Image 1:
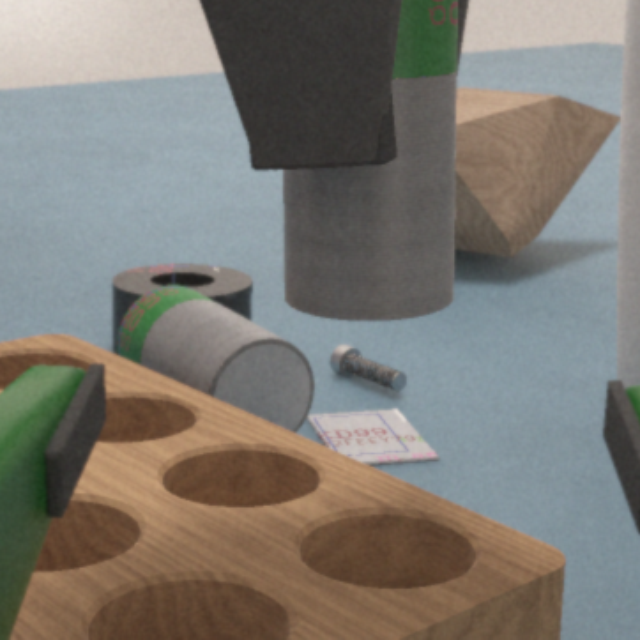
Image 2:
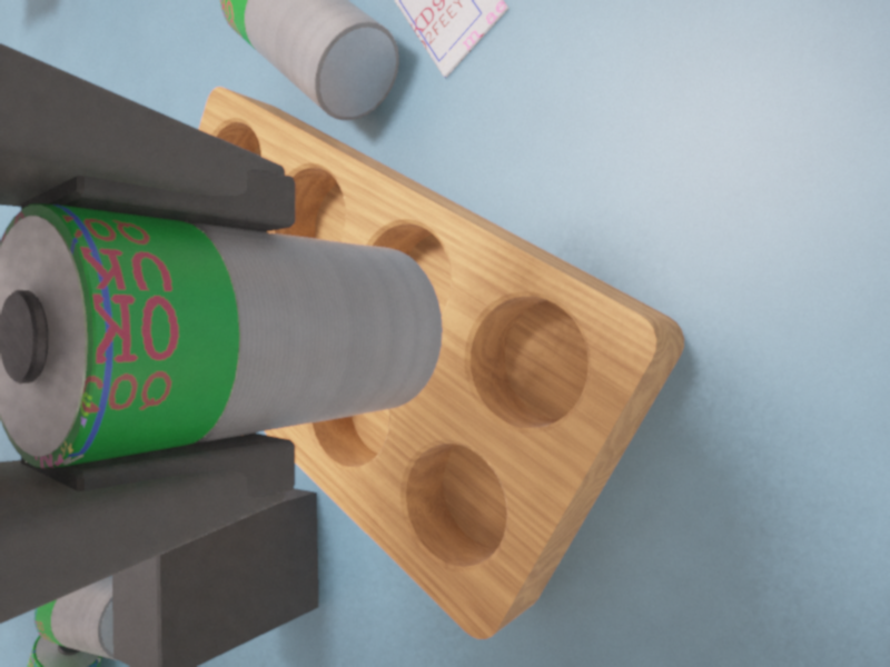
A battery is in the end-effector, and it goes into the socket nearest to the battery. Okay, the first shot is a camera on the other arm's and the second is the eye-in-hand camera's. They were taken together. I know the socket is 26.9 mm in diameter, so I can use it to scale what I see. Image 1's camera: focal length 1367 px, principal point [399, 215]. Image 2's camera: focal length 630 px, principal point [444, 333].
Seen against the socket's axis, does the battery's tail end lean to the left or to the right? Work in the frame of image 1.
Left
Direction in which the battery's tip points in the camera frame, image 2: [0.60, -0.02, 0.80]
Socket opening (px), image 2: [523, 362]
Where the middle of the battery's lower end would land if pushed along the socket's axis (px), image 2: [495, 329]
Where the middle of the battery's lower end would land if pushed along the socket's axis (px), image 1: [361, 521]
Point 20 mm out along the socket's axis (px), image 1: [392, 420]
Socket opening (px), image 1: [387, 545]
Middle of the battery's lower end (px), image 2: [379, 328]
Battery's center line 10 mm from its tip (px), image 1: [369, 235]
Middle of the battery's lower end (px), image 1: [369, 299]
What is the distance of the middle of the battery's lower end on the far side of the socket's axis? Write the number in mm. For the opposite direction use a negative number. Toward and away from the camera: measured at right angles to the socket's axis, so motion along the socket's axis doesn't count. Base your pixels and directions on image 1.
8.4
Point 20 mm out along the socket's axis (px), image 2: [469, 367]
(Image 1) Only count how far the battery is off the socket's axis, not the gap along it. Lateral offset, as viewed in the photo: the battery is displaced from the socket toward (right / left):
Left
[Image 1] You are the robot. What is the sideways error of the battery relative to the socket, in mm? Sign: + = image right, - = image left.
-4.3 mm
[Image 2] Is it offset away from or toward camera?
Away
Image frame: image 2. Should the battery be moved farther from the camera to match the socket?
No
